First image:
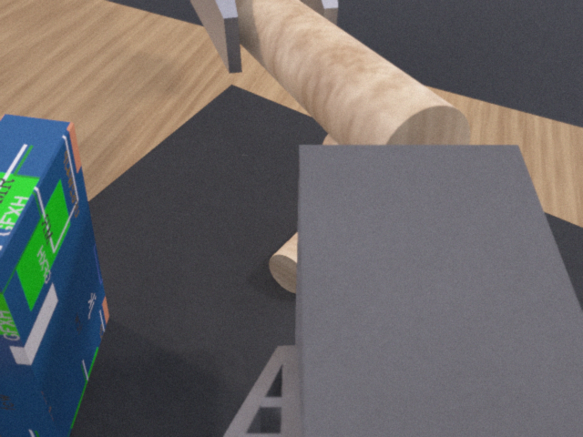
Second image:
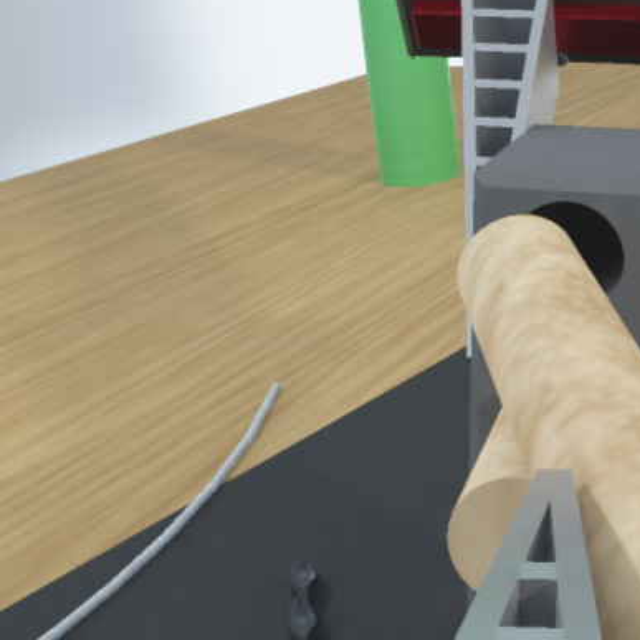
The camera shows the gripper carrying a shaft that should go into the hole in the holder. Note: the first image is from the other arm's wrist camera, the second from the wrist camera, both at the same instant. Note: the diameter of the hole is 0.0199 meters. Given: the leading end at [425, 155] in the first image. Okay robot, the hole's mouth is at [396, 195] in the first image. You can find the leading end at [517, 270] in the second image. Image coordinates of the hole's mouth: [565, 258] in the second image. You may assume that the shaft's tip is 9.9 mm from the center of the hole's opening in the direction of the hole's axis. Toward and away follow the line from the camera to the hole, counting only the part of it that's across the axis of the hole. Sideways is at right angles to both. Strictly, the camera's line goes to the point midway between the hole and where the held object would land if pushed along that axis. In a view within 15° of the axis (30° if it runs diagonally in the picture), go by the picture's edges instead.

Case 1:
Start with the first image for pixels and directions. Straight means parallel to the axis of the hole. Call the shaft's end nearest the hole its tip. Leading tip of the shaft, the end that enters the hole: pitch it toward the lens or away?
Away
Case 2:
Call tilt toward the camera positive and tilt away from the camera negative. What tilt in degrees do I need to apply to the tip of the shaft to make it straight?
-5.2°
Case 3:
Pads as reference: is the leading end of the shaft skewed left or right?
right
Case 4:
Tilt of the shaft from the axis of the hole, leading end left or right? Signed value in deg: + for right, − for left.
+25.5
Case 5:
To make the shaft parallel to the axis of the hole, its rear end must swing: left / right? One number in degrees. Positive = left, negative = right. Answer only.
-25.5
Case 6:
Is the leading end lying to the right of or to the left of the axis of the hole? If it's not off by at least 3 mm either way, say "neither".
right
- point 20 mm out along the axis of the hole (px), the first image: [383, 119]
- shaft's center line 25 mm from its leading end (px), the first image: [359, 99]
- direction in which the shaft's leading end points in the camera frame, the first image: [0.39, 0.56, -0.73]
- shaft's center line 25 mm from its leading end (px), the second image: [558, 352]
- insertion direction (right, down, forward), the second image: [0.16, -0.23, 0.96]
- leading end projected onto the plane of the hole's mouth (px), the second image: [527, 255]
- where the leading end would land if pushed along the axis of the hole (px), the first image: [434, 194]
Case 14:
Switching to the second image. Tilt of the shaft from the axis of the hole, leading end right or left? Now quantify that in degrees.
26.0 degrees left
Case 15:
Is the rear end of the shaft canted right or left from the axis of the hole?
right
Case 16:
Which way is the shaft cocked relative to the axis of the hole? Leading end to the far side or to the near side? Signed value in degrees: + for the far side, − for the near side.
-0.4
